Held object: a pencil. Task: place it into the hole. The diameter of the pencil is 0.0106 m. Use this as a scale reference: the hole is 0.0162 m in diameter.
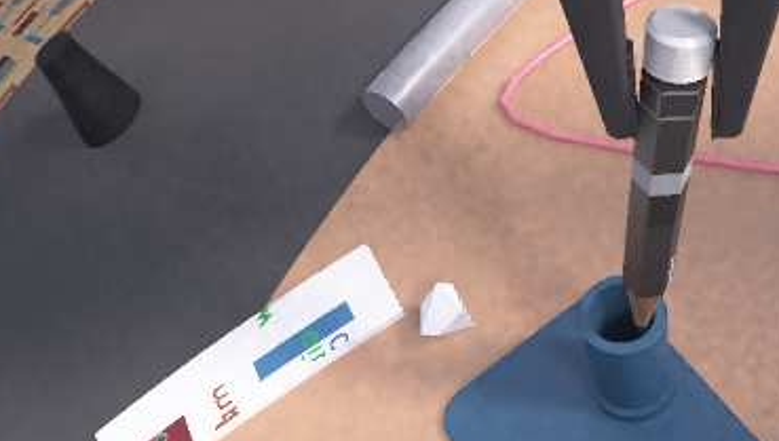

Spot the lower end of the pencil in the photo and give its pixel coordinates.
[639, 333]

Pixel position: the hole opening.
[622, 312]

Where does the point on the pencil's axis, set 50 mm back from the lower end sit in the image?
[658, 194]

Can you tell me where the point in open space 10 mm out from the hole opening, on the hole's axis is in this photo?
[618, 292]

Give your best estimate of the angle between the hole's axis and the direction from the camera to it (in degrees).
27°

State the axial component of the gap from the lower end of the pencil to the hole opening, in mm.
0 mm

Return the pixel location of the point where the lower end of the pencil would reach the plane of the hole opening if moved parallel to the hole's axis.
[639, 334]

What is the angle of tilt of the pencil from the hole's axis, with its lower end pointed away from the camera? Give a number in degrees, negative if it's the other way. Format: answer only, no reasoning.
-5

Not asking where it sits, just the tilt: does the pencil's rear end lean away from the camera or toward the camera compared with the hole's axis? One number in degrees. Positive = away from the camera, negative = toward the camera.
5

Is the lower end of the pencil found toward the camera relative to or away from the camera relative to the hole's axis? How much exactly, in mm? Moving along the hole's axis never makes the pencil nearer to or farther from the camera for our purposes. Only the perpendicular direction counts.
Toward, 6 mm

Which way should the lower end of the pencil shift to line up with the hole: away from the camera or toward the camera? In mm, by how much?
Away, 6 mm

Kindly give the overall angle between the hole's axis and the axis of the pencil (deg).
9°
